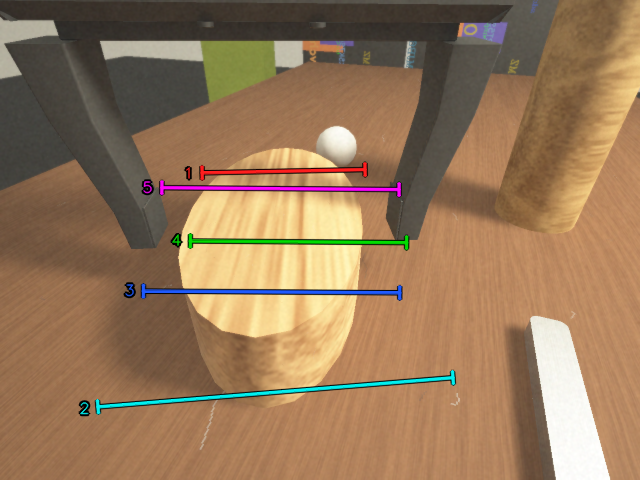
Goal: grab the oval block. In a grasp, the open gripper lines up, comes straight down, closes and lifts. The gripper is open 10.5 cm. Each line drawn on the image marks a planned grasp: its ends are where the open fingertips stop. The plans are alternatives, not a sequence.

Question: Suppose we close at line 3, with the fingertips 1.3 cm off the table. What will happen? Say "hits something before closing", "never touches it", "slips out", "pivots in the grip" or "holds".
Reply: holds

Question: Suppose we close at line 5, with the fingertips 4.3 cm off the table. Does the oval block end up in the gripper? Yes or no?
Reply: No

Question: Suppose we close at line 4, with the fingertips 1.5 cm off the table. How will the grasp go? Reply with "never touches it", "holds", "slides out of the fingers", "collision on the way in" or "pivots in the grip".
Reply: holds
